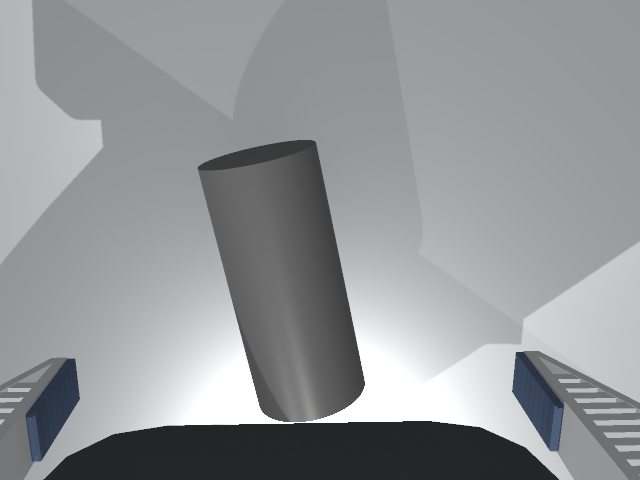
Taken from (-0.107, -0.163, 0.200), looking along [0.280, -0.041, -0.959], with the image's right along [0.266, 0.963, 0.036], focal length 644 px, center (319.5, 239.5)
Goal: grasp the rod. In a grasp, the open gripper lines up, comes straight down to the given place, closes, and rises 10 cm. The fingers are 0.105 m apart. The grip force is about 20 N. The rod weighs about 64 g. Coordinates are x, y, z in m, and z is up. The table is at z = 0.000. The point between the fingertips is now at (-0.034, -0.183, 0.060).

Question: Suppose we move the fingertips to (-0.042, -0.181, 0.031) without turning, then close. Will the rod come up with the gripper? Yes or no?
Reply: No

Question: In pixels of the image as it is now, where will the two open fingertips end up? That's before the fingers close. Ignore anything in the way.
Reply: (110, 301) and (483, 297)

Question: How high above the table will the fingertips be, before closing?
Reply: 0.031 m
